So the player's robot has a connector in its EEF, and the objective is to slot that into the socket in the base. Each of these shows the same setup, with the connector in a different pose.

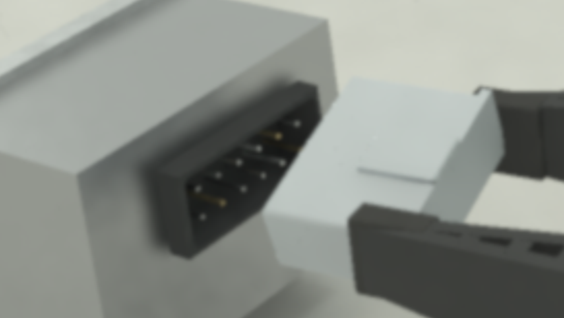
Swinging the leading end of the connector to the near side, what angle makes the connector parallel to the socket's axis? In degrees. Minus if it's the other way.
-9
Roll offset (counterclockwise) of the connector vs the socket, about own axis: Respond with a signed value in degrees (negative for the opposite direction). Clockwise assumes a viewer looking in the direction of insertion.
+15
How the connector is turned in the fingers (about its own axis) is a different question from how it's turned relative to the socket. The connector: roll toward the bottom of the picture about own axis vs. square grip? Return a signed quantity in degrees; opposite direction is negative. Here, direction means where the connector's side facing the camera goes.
+15

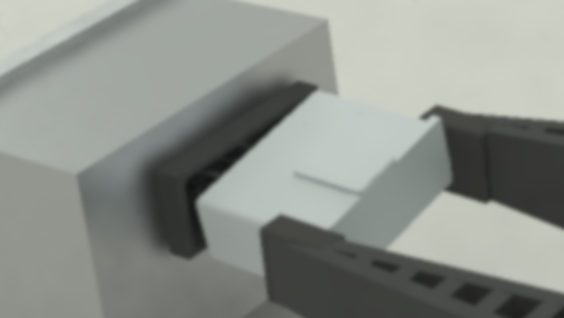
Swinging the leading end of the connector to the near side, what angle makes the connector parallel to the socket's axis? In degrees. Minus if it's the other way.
-2
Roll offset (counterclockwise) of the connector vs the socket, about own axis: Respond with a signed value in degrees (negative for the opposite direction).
+9
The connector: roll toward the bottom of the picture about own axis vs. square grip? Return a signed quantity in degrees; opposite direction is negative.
+9

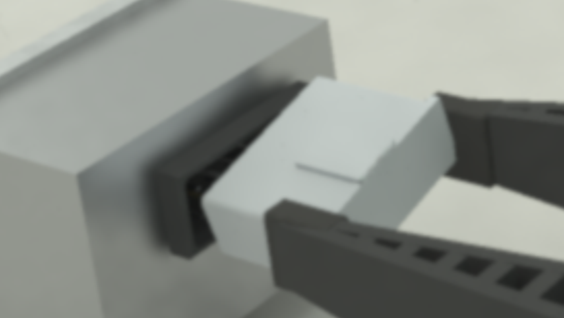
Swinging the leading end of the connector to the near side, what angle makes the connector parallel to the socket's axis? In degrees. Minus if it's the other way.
0
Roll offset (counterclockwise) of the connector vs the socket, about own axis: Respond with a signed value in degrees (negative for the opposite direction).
+14
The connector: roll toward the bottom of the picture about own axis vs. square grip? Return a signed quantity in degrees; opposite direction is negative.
+14

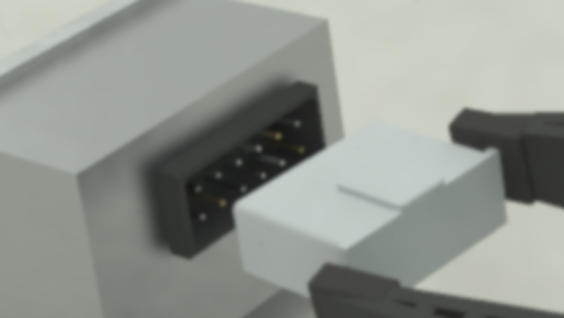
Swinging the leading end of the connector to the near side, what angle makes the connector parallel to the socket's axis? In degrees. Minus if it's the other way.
+4
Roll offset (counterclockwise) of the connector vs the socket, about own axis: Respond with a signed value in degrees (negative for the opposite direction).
0
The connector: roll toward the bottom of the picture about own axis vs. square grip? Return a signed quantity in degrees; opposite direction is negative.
-8

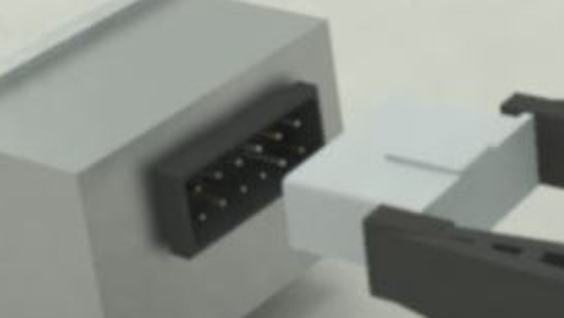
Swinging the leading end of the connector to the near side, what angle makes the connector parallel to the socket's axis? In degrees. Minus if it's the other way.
-5
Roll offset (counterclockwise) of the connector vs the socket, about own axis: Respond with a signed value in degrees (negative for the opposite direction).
-1
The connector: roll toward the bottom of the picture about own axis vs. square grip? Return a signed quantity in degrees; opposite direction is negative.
0

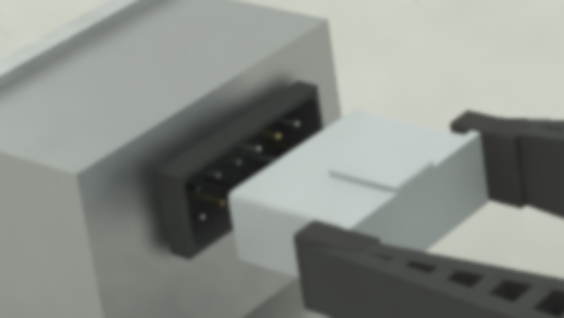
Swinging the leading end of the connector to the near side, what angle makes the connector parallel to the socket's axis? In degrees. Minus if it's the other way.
0
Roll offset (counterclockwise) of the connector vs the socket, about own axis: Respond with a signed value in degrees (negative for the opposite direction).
0
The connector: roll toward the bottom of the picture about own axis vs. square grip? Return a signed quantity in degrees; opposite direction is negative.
0
